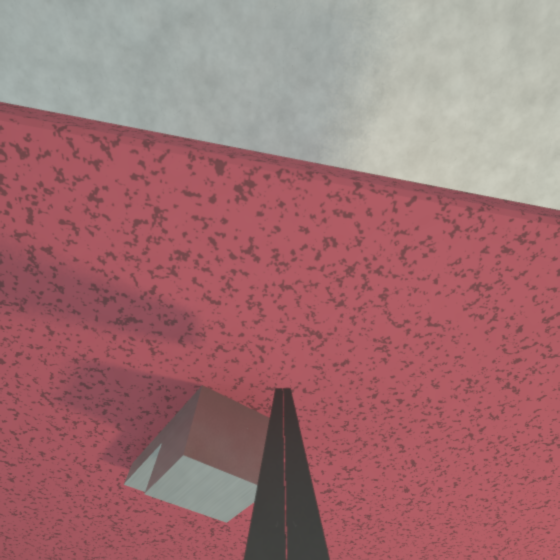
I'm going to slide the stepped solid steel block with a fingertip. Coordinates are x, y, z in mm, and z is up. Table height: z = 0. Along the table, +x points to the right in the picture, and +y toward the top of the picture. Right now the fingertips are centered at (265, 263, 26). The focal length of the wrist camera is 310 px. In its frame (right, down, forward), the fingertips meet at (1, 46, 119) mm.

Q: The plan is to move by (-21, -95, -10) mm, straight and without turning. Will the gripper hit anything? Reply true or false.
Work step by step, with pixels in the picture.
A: Path of the gripper's tip: (283, 400) to (243, 503)
Height above the table: 26 mm to 17 mm
After 33 mm, a finger hits the stepped solid steel block at (257, 485).
Answer: true

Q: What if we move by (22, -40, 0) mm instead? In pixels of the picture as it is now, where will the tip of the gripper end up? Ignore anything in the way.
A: (332, 461)

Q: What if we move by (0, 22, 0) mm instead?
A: (283, 356)
